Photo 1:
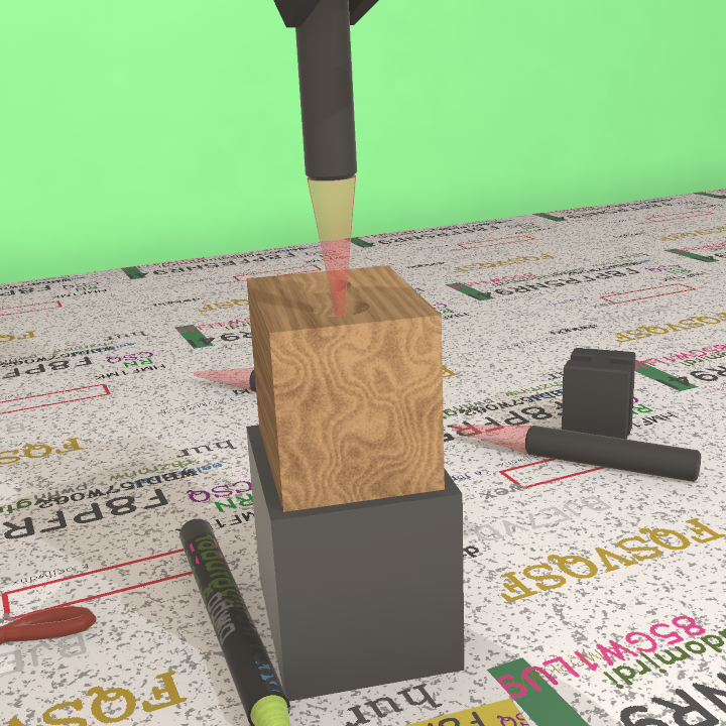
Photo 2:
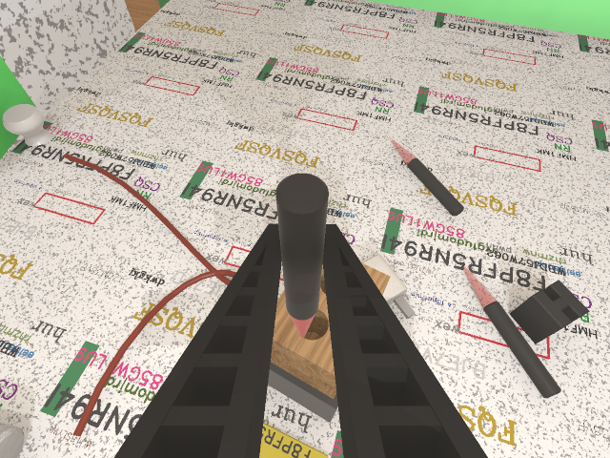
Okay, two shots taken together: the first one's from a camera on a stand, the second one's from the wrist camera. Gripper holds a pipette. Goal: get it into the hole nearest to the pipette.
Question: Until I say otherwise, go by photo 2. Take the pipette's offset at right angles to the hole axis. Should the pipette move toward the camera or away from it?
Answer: away
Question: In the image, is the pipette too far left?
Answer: Yes
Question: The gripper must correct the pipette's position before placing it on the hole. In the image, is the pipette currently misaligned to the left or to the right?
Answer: To the left
